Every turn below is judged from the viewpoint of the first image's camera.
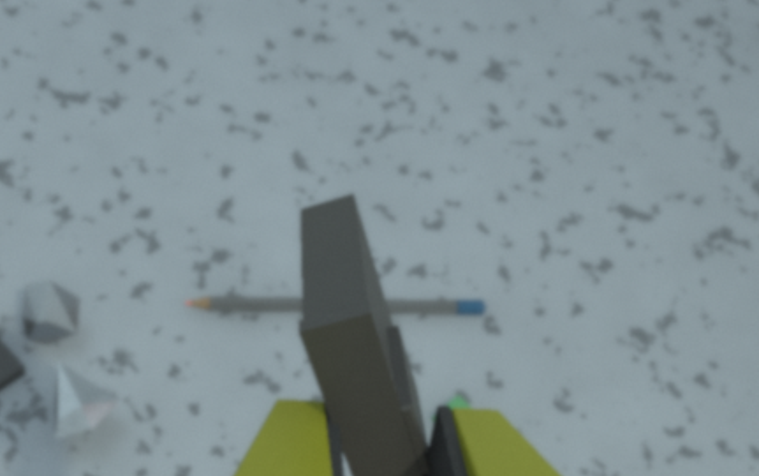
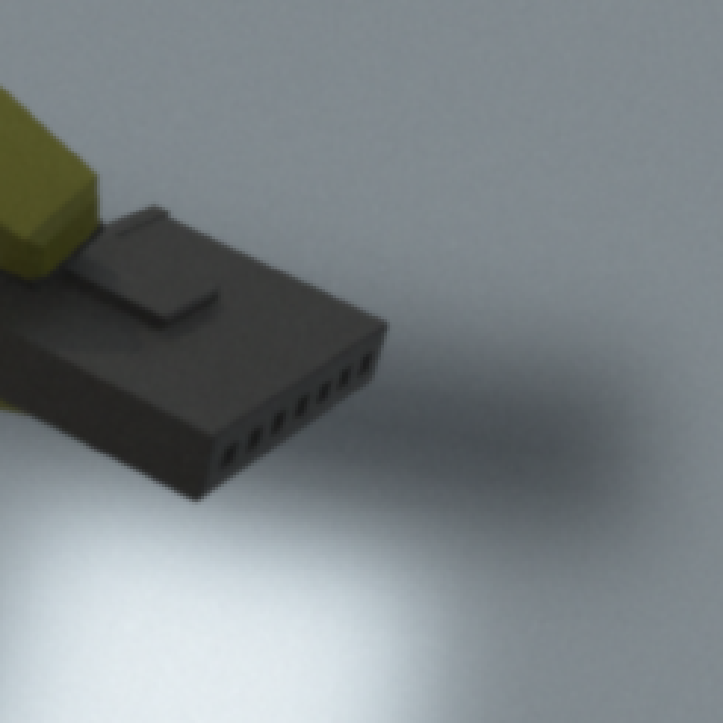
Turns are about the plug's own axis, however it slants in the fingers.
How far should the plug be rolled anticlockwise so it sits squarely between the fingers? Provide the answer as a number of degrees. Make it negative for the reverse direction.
-22

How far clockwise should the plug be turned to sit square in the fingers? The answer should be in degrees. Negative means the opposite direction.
22
